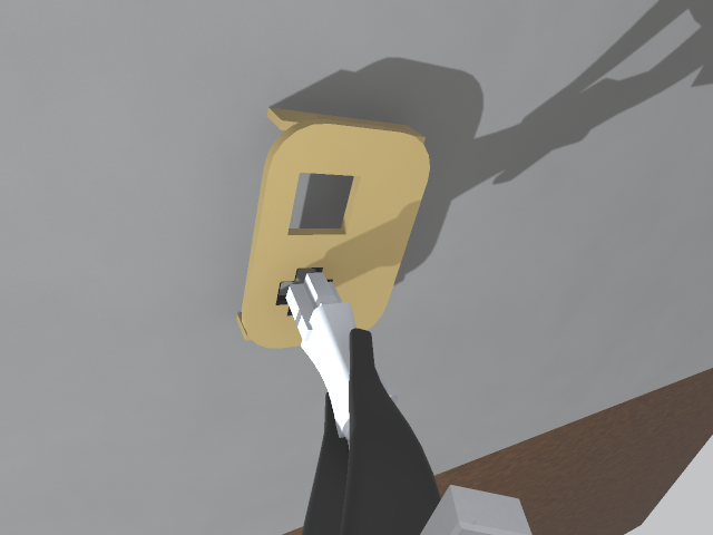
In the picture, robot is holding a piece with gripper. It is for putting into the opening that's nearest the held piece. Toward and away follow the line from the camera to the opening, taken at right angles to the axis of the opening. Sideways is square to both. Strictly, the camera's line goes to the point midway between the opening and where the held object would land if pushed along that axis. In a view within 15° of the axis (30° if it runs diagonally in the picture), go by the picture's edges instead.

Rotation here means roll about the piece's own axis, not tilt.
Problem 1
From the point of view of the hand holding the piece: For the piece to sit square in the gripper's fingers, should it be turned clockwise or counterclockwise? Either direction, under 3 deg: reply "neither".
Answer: clockwise
